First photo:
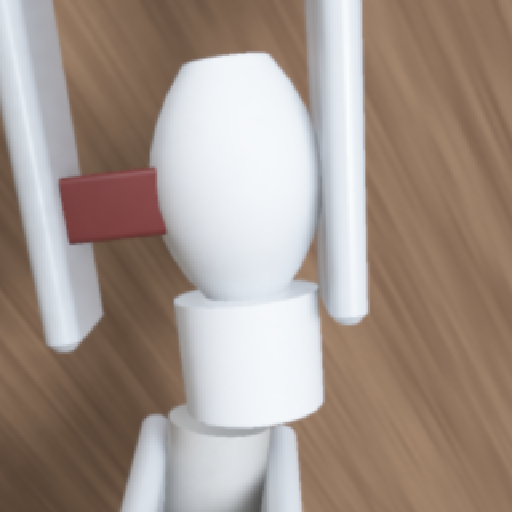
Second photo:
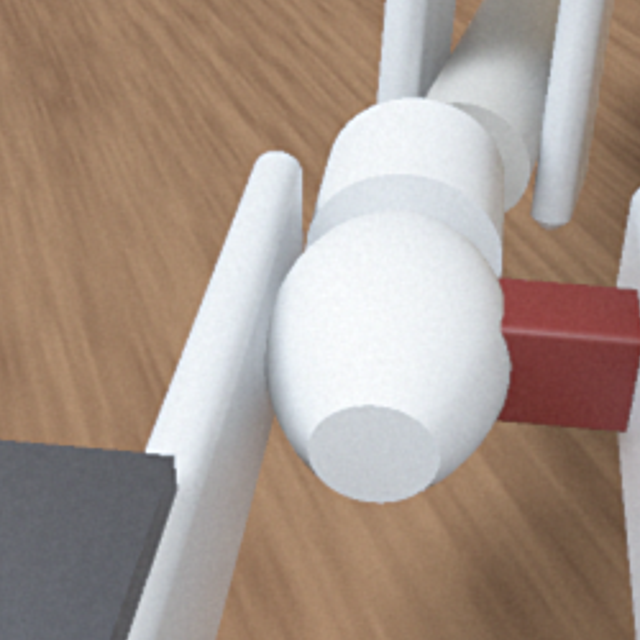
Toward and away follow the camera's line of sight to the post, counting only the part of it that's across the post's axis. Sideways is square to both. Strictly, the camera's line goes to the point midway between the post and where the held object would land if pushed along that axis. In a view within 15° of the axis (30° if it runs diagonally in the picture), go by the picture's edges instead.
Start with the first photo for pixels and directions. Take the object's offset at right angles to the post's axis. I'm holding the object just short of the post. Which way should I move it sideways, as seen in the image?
Left.
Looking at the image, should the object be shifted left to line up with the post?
Yes
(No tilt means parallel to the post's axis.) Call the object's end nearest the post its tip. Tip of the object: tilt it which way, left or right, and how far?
10° to the left
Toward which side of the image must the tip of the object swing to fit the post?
Left
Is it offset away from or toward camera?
Away
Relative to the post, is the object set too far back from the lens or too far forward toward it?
Too far back from the lens, 1.5 mm.
